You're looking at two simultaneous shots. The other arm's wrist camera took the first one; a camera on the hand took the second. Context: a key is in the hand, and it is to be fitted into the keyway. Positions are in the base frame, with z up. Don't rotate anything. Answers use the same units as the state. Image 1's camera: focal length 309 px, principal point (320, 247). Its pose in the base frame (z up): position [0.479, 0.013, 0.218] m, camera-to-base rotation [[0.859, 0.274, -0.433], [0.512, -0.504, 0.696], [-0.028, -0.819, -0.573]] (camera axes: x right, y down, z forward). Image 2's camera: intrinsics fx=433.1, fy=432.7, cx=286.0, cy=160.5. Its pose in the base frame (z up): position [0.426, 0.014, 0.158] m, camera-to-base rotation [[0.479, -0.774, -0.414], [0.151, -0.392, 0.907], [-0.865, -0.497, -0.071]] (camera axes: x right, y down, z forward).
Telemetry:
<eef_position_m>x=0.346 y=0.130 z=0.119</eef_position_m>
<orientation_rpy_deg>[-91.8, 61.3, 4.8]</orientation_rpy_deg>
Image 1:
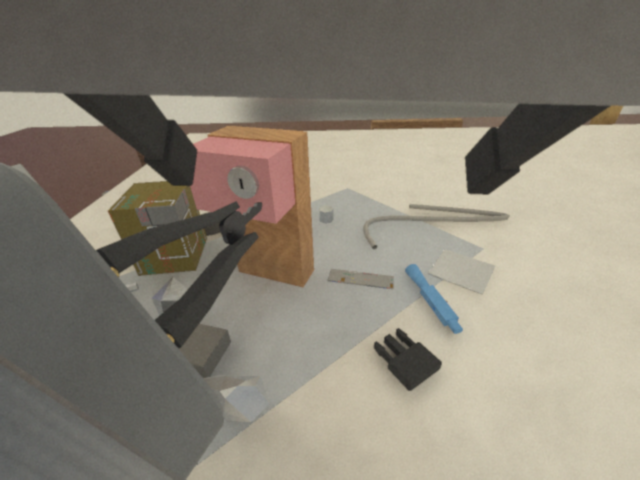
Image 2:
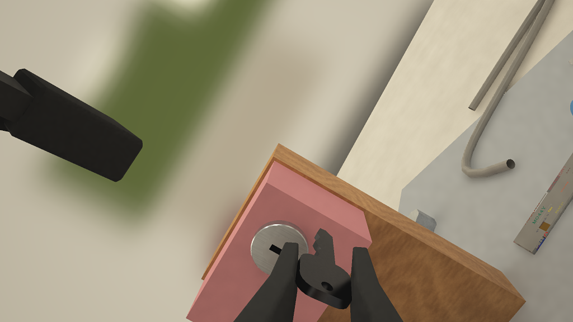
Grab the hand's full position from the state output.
x=0.346 y=0.130 z=0.119
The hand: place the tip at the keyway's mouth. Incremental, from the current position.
x=-0.022 y=0.006 z=0.008
